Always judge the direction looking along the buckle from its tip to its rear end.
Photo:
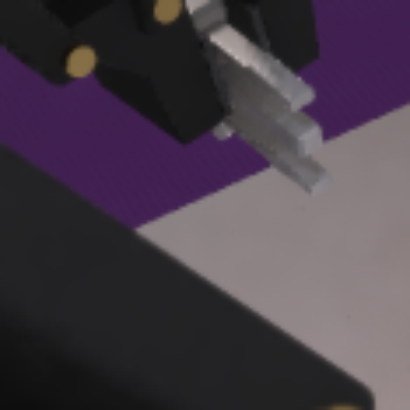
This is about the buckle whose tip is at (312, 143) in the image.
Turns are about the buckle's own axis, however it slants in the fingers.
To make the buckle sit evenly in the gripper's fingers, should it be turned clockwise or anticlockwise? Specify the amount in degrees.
2 degrees anticlockwise
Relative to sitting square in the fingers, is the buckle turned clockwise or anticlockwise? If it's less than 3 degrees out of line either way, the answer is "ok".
ok
